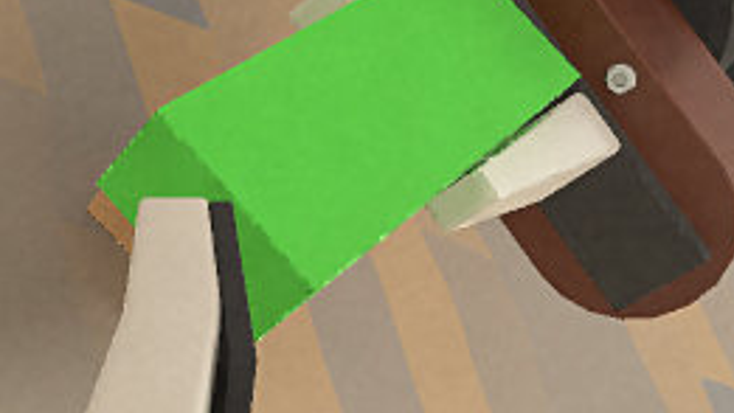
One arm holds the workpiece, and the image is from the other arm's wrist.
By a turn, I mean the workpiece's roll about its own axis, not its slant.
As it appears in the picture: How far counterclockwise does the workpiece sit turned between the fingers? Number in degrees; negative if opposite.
6
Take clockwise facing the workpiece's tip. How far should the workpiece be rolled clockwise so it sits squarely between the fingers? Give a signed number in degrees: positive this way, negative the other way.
6
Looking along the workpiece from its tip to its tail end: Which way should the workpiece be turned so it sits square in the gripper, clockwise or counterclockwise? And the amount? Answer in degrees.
clockwise, 6°
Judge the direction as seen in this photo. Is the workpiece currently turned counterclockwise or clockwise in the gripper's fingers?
counterclockwise
